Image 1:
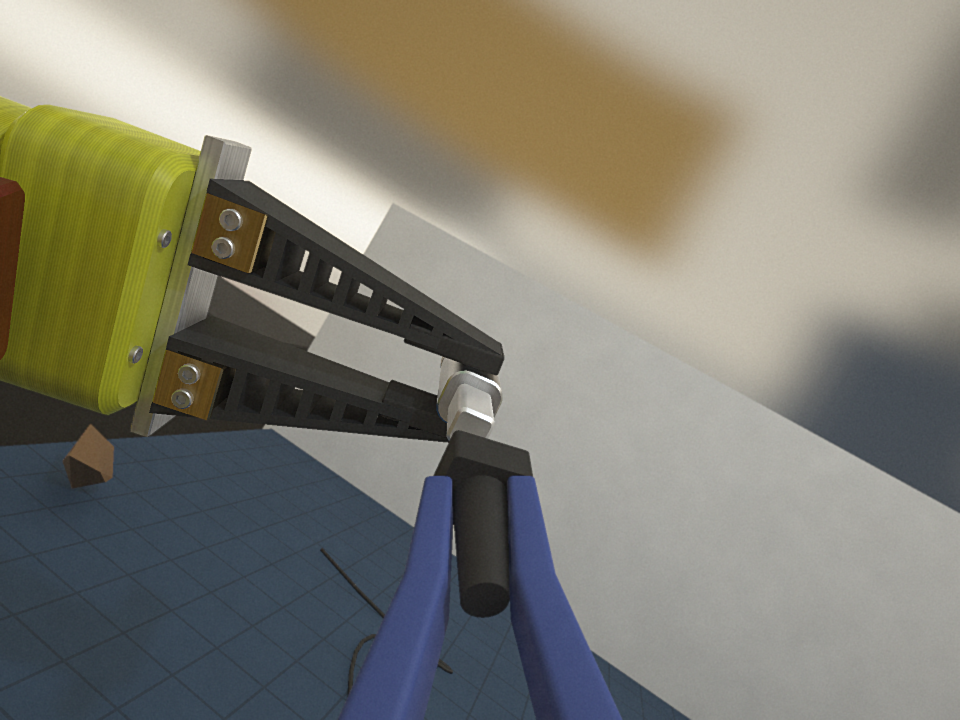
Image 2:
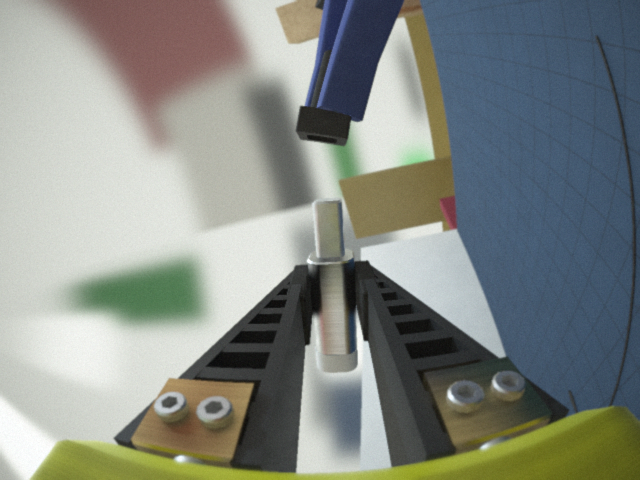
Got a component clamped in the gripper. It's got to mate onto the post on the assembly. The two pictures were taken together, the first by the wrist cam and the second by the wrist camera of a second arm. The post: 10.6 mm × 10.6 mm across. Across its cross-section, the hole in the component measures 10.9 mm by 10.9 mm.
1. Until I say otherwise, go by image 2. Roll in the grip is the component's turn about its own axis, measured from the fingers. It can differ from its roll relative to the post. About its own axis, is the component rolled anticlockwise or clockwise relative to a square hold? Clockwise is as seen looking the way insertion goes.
Clockwise
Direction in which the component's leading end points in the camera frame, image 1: [-0.03, -0.48, 0.87]
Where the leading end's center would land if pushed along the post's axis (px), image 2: (326, 199)
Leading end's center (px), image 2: (322, 139)
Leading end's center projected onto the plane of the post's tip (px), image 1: (476, 431)

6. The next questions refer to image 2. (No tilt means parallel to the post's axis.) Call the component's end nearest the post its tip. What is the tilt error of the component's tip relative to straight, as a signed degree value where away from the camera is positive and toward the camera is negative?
-6°

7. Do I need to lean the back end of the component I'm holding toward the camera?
Yes.
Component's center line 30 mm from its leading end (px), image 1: (483, 577)

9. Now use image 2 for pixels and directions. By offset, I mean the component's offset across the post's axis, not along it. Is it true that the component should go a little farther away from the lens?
No

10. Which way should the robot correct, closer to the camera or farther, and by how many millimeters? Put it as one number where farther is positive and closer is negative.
-1 mm

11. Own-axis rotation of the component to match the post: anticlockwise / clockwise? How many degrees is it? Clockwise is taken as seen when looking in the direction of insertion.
Clockwise, 4°
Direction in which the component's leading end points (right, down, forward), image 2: [-0.16, 0.97, 0.16]
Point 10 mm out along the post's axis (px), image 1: (471, 446)
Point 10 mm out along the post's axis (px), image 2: (325, 172)
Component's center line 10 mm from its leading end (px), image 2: (326, 113)
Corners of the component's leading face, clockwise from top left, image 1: (455, 427), (531, 451), (499, 508), (426, 487)
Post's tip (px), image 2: (327, 199)
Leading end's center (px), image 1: (478, 469)

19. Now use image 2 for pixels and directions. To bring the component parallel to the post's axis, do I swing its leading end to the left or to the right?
Right
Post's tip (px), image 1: (470, 431)

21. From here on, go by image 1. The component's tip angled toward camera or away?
toward

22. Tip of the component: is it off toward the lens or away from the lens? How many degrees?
Toward the lens, 14°
